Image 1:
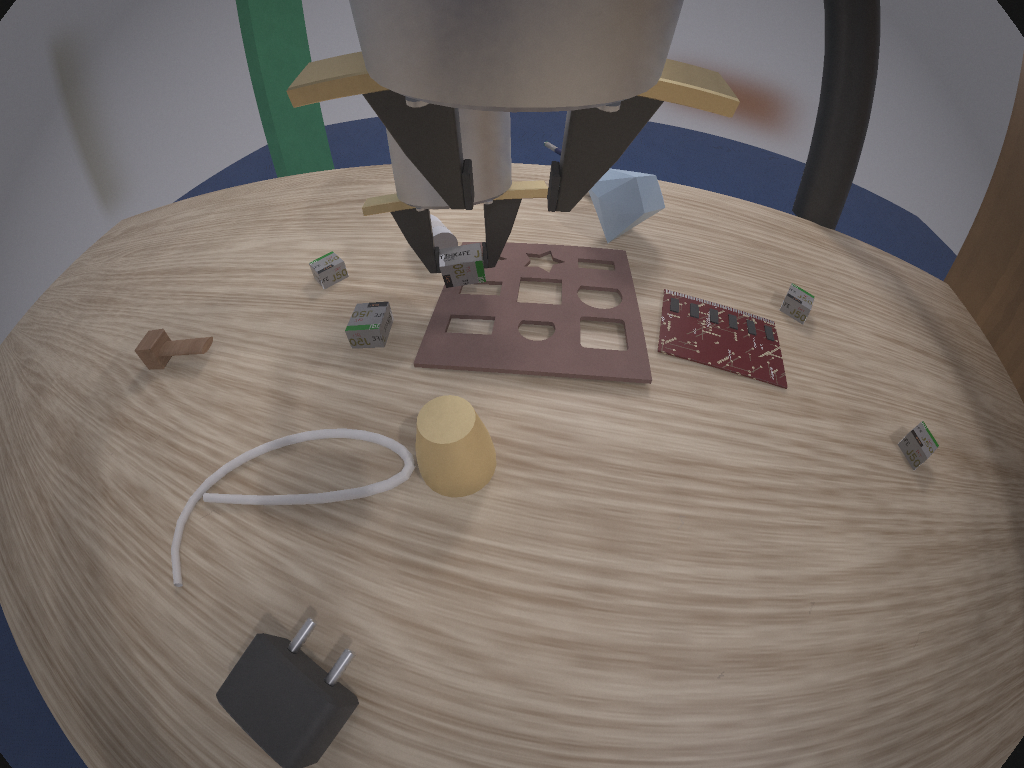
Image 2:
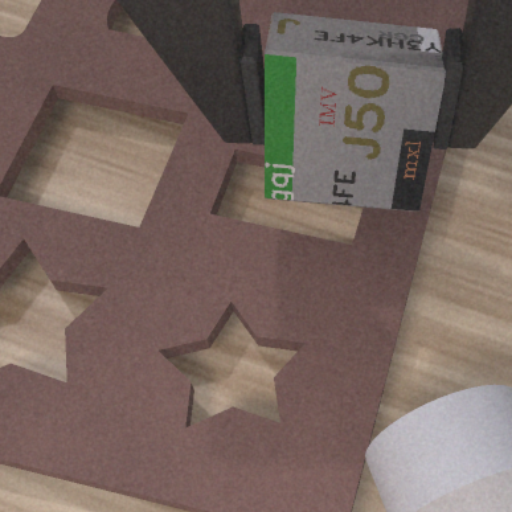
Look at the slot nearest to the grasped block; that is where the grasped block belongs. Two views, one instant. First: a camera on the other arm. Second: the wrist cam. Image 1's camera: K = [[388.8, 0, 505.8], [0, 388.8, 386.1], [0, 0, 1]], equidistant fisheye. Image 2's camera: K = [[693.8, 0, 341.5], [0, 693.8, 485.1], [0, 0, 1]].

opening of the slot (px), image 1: [480, 287]
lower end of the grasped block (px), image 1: [465, 276]
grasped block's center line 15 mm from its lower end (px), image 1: [461, 261]
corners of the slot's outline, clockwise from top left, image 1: [463, 280], [502, 281], [499, 295], [458, 293]
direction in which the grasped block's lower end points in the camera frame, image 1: [0.06, 0.37, 0.93]
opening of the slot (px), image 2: [292, 195]
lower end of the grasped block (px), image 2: [342, 183]
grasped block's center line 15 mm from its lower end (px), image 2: [351, 90]
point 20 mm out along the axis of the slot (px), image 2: [285, 101]
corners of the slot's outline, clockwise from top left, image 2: [235, 149], [372, 178], [351, 244], [209, 213]
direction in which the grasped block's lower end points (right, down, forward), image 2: [-0.09, 0.60, 0.79]
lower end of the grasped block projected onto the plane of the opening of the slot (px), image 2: [341, 213]
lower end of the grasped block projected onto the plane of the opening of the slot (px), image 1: [466, 285]
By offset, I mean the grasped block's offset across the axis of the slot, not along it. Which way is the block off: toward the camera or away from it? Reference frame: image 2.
Toward the camera, 4.2 mm.
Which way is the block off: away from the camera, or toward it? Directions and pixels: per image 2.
toward
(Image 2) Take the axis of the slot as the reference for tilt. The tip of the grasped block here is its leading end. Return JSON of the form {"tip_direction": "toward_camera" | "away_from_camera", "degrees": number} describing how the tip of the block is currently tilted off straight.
{"tip_direction": "toward_camera", "degrees": 18}
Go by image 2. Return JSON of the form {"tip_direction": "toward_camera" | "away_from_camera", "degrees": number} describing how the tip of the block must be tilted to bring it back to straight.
{"tip_direction": "away_from_camera", "degrees": 18}
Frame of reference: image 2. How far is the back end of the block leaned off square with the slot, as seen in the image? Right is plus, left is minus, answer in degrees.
5°
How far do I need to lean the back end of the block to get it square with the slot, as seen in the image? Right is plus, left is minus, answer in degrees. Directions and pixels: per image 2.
-5°
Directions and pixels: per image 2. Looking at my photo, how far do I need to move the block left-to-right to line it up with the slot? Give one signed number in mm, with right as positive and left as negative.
-9.0 mm
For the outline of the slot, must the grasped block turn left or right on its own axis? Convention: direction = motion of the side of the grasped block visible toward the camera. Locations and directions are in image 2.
left
